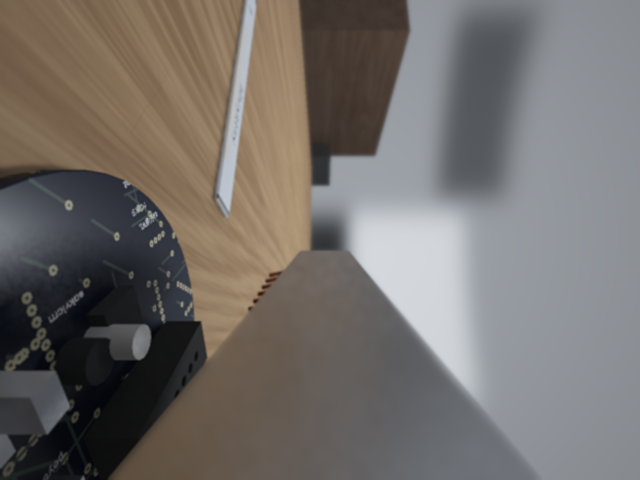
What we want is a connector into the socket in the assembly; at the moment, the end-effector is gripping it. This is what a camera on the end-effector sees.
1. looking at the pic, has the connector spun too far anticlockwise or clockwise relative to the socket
clockwise
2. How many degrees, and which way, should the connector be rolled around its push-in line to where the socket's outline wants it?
2.5° counterclockwise.
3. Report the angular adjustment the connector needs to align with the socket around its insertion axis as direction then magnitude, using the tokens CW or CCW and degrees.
CCW 2.5
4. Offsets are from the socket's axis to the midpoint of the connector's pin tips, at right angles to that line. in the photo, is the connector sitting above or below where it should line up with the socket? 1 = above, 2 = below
1
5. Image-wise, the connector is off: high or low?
High
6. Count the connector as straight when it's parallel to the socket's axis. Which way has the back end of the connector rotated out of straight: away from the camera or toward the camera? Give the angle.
Toward the camera, 16.3°
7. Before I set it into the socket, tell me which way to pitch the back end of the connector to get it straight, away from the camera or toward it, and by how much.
Away from the camera by 16.3°
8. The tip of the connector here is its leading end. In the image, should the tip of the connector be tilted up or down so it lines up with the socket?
up
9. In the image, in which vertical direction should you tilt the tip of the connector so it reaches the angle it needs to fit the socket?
Up
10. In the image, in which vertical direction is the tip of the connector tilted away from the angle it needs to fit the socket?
Down
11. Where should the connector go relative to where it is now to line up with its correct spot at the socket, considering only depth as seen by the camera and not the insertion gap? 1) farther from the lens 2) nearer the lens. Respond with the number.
2
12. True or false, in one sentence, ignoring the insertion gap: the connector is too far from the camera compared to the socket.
True, it is too far from the camera.
